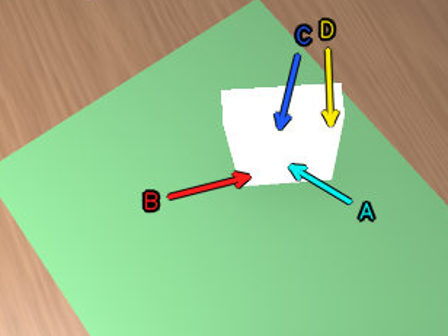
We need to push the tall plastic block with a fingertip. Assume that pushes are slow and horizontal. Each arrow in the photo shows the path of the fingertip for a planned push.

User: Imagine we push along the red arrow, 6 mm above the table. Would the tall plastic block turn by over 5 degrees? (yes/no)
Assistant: no
